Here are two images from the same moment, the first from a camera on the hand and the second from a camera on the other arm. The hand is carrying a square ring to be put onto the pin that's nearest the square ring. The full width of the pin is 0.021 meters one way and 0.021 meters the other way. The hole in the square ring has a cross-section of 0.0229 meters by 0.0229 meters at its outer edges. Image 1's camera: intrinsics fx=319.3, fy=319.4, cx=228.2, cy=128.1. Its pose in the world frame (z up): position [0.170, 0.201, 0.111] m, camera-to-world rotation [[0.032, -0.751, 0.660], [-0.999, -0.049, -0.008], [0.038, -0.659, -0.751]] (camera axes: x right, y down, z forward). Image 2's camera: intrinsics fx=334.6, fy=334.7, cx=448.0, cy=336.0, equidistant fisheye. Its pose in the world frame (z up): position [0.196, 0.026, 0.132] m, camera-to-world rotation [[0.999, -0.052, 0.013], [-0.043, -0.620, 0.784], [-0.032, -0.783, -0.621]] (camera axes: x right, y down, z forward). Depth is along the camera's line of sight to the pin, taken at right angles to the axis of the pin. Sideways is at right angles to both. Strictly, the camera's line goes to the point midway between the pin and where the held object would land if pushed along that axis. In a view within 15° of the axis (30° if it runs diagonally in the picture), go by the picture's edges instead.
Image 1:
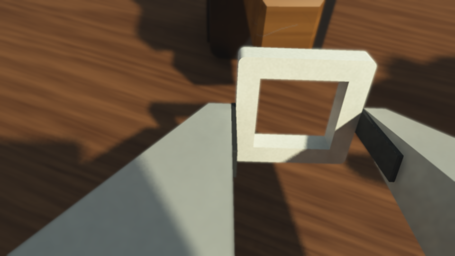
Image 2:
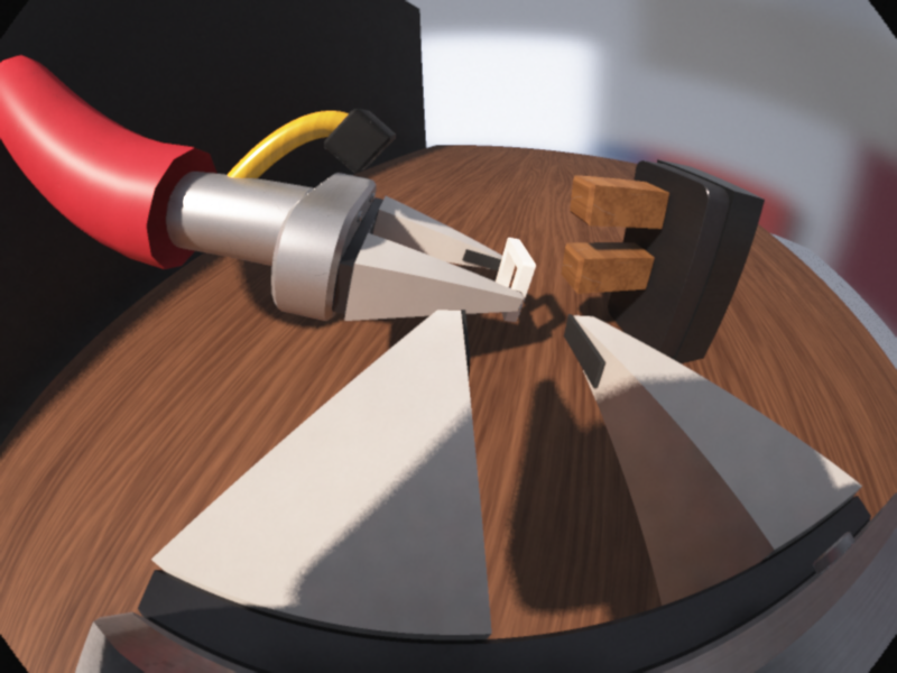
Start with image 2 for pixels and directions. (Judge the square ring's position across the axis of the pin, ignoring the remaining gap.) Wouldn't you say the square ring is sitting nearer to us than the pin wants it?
No
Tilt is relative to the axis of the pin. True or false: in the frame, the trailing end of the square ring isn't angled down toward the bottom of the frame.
True
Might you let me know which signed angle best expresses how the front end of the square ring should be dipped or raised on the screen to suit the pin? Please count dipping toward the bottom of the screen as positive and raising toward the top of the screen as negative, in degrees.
-13°
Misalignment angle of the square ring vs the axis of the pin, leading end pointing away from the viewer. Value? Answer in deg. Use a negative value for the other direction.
2
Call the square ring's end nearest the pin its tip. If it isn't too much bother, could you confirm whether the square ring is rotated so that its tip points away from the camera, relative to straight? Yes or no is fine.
Yes
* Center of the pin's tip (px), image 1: (288, 30)
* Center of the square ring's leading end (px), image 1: (293, 104)
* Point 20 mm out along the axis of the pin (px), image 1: (301, 67)
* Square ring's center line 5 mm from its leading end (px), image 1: (296, 113)
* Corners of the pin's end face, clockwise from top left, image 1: (267, 6), (319, 6), (307, 51), (260, 51)
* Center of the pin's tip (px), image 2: (569, 268)
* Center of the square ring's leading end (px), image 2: (518, 279)
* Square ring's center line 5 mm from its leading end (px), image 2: (509, 278)
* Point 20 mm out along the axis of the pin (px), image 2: (536, 269)
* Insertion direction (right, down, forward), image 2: [0.99, -0.11, 0.09]
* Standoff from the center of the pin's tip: 29 mm
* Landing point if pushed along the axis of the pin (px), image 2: (565, 276)
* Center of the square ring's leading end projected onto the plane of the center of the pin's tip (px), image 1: (277, 47)
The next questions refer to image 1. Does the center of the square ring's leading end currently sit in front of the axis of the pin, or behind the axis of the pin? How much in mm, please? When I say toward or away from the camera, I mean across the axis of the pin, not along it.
5 mm behind
